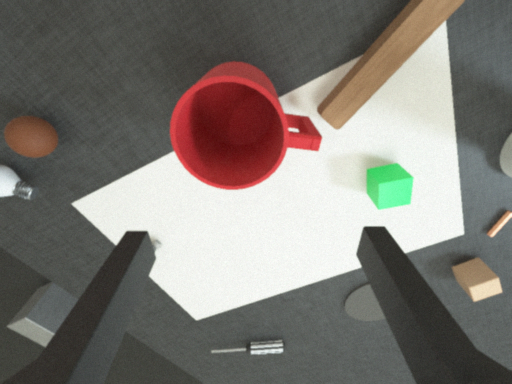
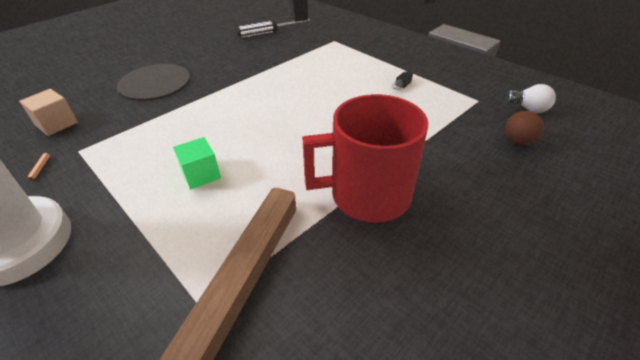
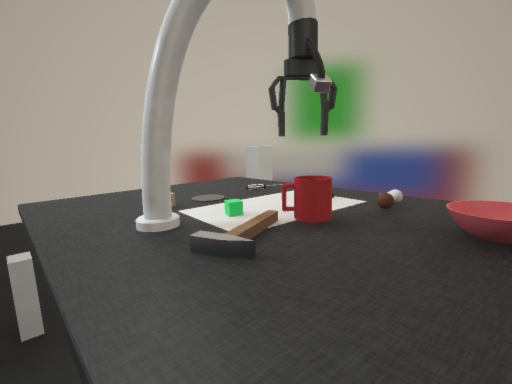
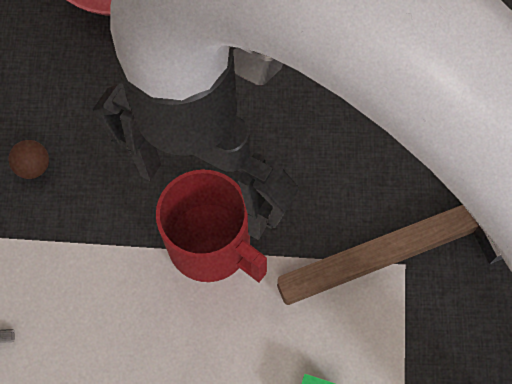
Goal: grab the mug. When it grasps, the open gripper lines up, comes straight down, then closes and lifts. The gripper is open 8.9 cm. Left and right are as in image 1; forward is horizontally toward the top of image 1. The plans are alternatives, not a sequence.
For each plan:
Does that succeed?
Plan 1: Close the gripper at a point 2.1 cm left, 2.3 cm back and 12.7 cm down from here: No.
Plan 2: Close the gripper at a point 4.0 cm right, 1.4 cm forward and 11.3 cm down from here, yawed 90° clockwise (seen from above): Yes.
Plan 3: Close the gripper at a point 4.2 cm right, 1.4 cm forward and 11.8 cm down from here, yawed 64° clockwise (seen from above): Yes.
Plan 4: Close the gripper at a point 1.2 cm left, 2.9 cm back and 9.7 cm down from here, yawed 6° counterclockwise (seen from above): No.
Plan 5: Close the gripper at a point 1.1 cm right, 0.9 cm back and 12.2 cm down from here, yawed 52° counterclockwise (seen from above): Yes.
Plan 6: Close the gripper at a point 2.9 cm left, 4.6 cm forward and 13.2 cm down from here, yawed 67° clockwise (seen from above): Yes.
